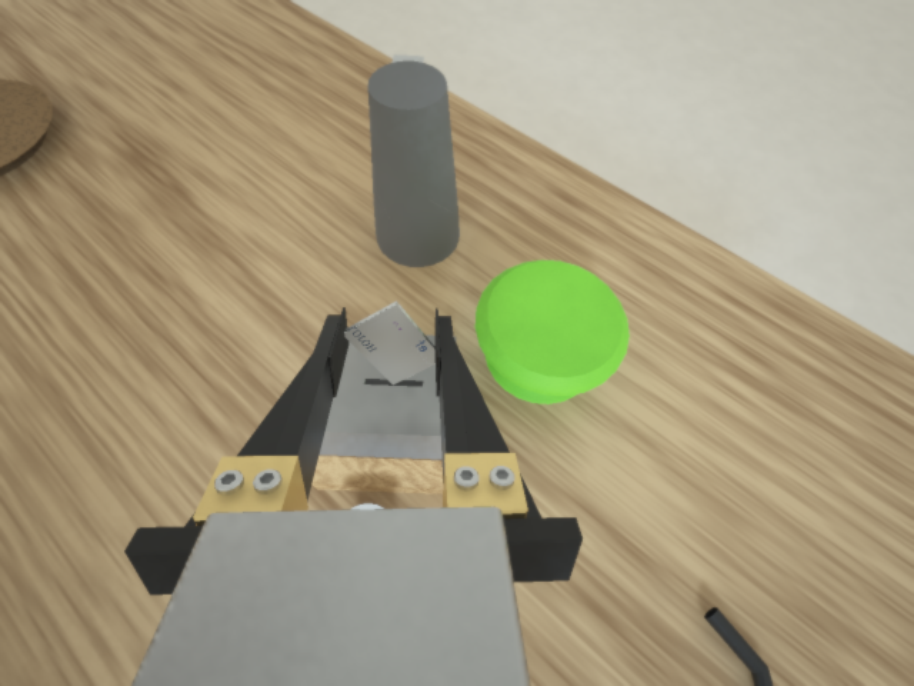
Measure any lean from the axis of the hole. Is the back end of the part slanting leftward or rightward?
It slants leftward.
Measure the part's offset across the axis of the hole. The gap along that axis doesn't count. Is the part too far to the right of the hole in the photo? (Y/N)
Y
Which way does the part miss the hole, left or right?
right
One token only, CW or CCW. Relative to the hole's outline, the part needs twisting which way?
CW
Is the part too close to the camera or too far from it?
Too close
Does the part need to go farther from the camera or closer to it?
Farther from the camera, by 14.0 mm.
